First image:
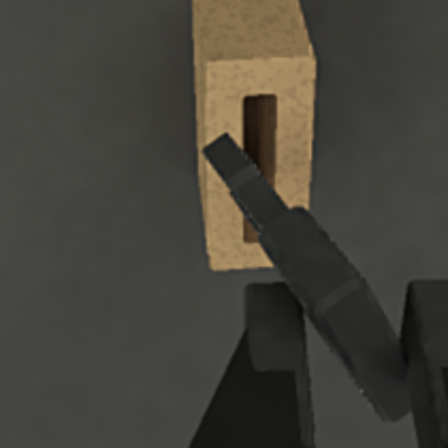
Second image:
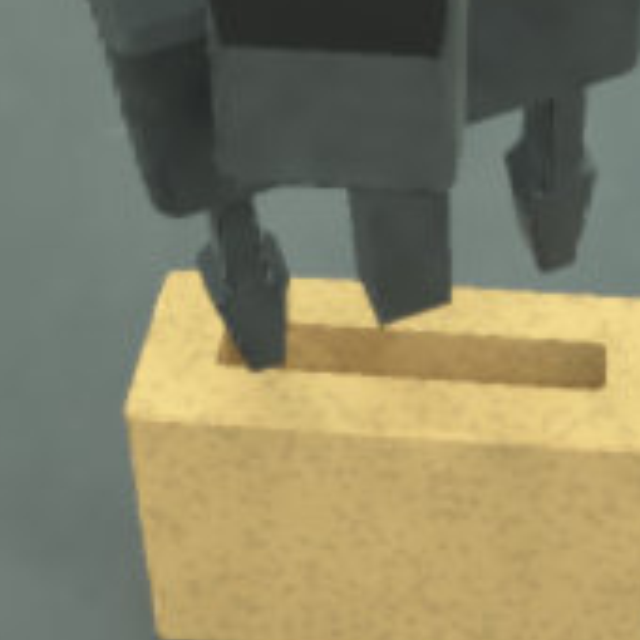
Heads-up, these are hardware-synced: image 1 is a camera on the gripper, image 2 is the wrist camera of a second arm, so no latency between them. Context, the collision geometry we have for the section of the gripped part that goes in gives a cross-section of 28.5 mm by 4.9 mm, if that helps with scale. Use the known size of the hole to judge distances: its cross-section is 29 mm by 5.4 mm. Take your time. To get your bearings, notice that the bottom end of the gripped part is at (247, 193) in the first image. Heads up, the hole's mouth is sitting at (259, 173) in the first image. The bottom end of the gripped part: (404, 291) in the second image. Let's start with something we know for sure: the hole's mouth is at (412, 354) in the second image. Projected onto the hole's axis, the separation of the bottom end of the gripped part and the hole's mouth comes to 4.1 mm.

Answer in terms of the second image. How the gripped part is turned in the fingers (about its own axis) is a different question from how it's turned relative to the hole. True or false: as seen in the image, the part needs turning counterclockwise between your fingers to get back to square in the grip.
False
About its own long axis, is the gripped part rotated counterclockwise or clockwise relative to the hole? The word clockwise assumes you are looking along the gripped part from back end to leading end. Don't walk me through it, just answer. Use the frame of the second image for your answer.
counterclockwise
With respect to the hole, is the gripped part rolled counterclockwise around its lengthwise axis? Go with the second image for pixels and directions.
yes
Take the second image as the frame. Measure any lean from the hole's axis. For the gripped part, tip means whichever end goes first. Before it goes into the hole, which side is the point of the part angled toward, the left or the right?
It's angled toward the right.
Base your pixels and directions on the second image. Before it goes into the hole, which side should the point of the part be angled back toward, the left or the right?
It should be angled back toward the left.
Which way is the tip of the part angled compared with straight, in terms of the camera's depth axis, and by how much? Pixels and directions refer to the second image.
Away from the camera, 19.2°
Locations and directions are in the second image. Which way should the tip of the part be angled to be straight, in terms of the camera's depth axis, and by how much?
Toward the camera, 19.2°
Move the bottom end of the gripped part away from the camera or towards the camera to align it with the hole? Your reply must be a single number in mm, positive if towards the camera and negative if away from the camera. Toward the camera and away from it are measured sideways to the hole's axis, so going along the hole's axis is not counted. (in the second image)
2.4
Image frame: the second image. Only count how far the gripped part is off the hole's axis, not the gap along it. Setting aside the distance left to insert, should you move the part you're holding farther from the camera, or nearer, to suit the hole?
Nearer
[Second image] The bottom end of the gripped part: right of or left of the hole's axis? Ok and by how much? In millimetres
left, 0.5 mm
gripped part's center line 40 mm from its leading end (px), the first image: (374, 356)
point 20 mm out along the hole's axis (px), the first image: (274, 253)
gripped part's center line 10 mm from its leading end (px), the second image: (399, 218)
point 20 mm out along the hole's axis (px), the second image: (411, 134)
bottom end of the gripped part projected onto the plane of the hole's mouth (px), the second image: (405, 332)
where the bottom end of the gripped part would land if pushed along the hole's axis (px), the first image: (244, 178)
